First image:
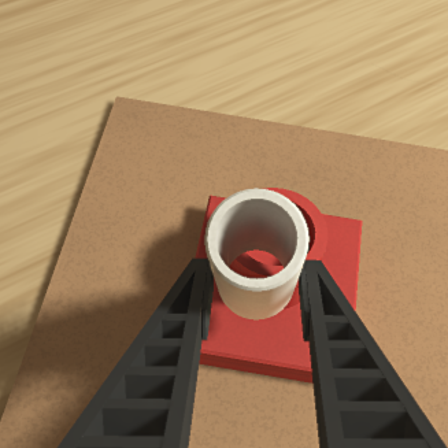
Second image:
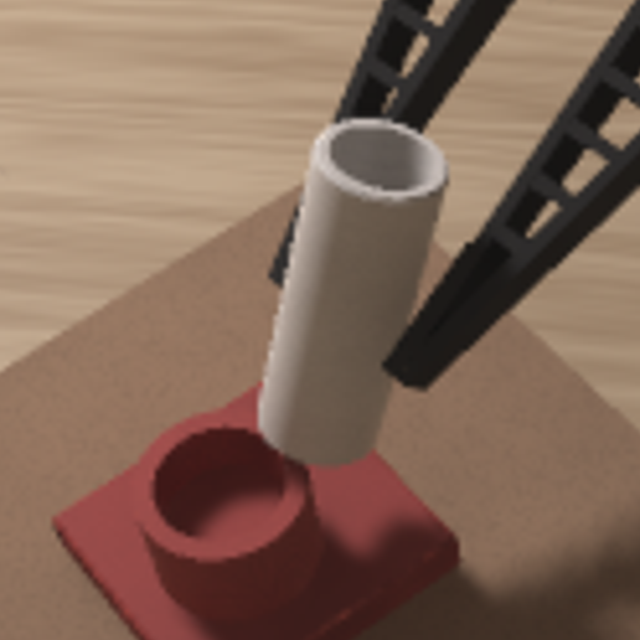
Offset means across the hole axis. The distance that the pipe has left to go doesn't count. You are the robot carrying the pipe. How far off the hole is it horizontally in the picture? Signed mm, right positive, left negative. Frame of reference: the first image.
-3.0 mm
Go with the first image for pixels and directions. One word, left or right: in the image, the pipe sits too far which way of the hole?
left
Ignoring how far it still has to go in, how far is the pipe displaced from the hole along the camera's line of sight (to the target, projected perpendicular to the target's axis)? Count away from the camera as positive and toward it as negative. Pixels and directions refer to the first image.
-18.2 mm
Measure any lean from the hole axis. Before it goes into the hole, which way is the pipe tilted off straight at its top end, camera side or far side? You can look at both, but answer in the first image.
Camera side
